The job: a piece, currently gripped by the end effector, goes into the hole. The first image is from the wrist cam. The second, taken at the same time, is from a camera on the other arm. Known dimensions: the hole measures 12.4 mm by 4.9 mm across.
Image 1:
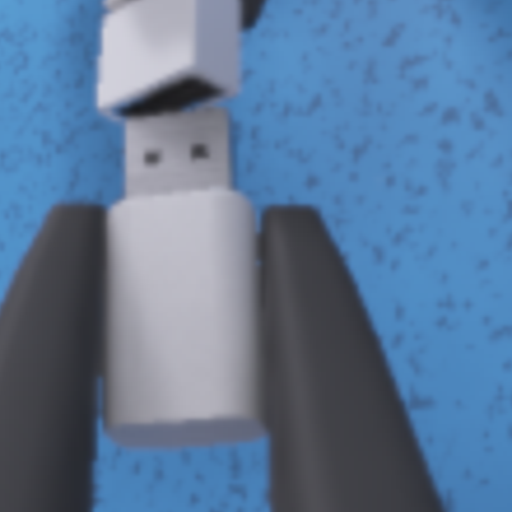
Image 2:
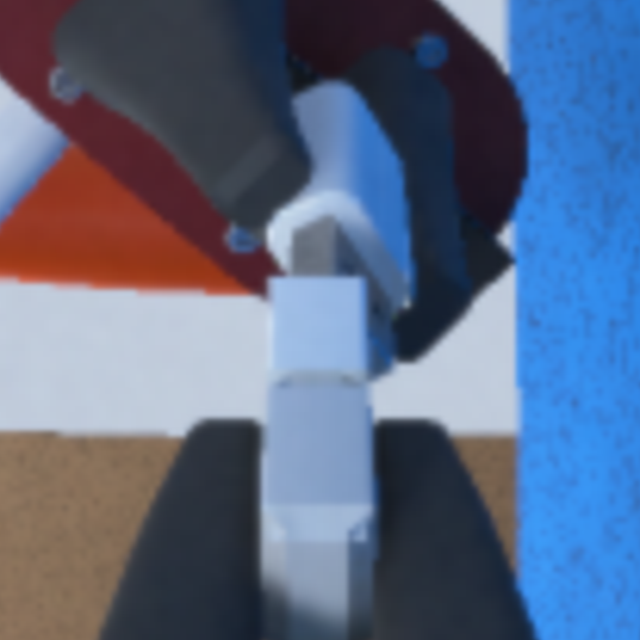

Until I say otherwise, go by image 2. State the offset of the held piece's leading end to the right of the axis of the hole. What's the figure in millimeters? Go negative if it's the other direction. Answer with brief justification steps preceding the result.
Tip at (343, 335), hole at (317, 346)
Gap along the axis ≈ 1.7 mm
Pushed straight in, it lands at (343, 347)
Its miss has a component of 25.3 px to the right
Scale that way ≈ 11.38 px/mm
Offset = 25.3 / 11.38 = 2.2 mm
So: +2.2

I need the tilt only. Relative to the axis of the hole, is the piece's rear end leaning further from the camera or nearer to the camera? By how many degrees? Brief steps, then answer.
Tip at (343, 335)
30 mm back along its center line: (339, 178)
If it were straight, that would be at (339, 165)
The difference has a component of 12.4 px further from the camera
At about 7.94 px/mm, that's 12.4 / 7.94 = 1.6 mm
Its rear end leans asin(1.6 / 30) = 3° that way, so its tip points nearer to the camera
So: 3 degrees further

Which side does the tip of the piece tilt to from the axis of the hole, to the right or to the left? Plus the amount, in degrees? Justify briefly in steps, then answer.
Tip at (343, 335)
30 mm back along its center line: (339, 178)
If it were straight, that would be at (339, 165)
The difference has a component of 0.3 px to the right
At about 9.46 px/mm, that's 0.3 / 9.46 = 0.0 mm
Its rear end leans asin(0.0 / 30) = 0° that way
So: 0 degrees

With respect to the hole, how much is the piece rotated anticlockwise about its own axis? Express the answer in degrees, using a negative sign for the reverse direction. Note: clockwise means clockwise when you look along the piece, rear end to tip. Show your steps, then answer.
Across its tip, its midline runs from (320, 345) to (365, 325)
Matched to the hole, that would run from (317, 335) to (368, 335)
So it's rolled about 30° clockwise
So: -30

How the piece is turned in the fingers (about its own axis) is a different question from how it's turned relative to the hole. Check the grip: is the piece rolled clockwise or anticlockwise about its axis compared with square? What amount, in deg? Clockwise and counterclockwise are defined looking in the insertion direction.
14 degrees anticlockwise
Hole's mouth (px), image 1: (167, 101)
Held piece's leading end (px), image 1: (180, 121)
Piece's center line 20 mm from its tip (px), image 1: (183, 279)
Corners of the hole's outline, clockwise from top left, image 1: (114, 110), (191, 74), (222, 91), (144, 126)
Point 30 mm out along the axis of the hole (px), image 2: (317, 173)
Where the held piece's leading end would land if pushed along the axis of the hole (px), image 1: (181, 108)
